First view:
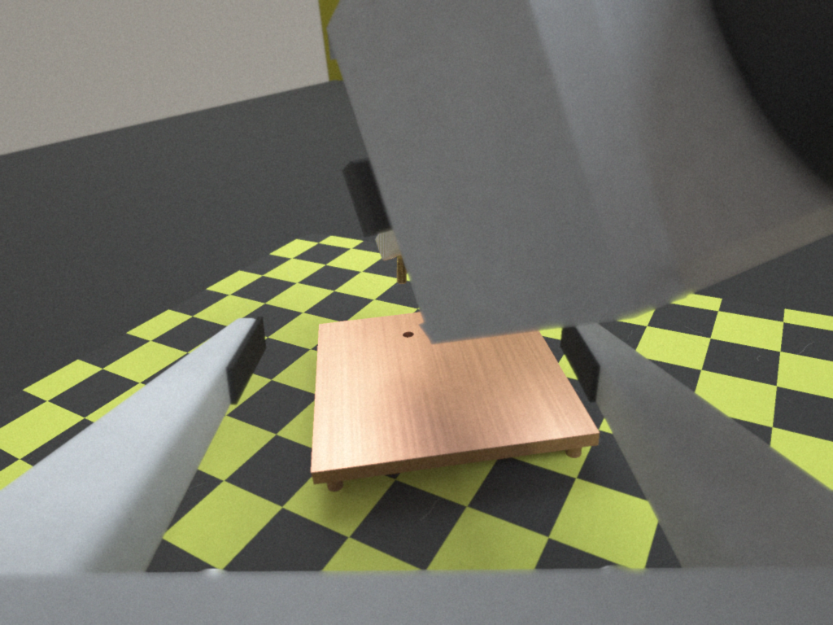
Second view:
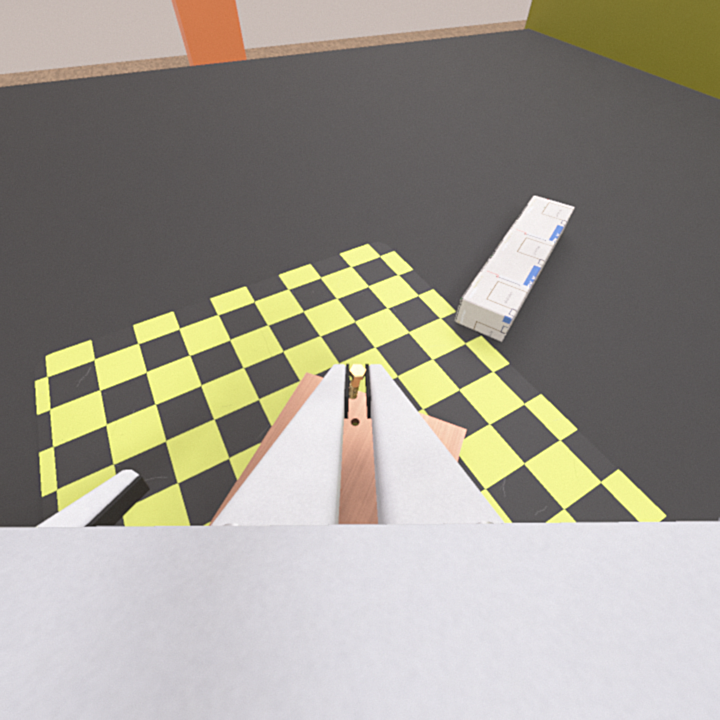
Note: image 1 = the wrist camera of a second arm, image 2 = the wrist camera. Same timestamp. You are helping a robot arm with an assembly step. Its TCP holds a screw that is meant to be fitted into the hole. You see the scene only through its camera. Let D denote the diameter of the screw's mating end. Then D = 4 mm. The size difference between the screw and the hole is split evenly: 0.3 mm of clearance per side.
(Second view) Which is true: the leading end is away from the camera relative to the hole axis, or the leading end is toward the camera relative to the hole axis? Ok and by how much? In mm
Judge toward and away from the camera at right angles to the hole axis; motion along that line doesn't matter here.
0.1 mm toward
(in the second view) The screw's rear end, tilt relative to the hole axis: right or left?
Right
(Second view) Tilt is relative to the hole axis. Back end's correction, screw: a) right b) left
b
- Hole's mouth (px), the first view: (408, 334)
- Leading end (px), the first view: (401, 281)
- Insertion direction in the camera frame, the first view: [0.07, 0.88, 0.48]
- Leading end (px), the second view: (352, 396)
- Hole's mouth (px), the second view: (355, 422)
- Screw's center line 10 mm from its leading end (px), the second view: (355, 383)
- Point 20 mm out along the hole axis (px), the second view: (354, 400)
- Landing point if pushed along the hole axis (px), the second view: (353, 422)
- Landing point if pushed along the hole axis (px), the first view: (406, 335)
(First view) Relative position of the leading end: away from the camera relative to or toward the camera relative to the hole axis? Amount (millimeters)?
0.5 mm toward
